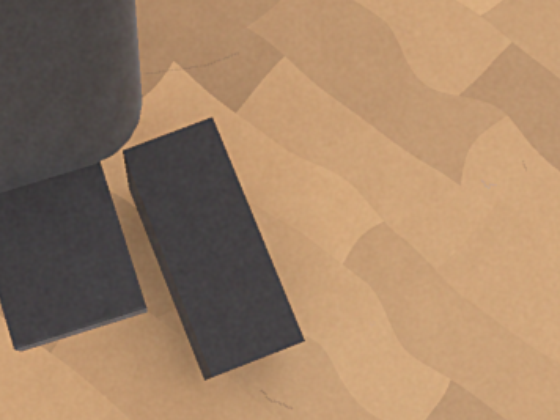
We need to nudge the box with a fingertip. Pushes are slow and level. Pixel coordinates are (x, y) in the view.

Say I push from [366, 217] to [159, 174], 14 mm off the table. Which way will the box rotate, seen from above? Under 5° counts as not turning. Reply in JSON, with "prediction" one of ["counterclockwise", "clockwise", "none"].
{"prediction": "counterclockwise"}
